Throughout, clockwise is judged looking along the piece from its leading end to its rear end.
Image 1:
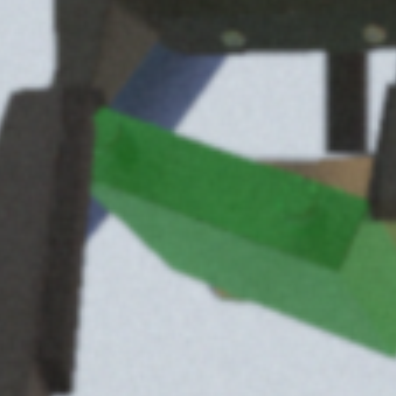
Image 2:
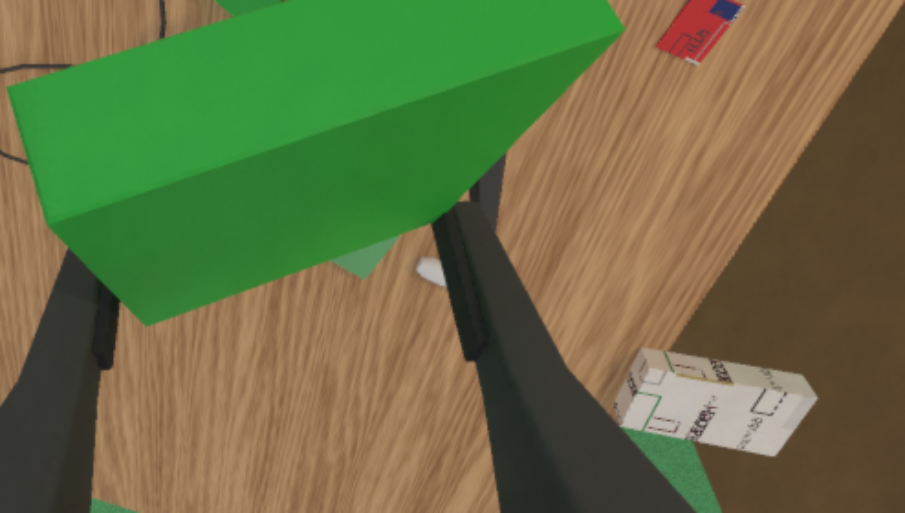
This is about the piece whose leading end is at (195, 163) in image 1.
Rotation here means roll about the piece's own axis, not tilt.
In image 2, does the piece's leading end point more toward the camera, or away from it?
away

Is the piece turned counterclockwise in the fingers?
no

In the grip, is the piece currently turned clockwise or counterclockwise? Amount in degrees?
clockwise, 19 deg
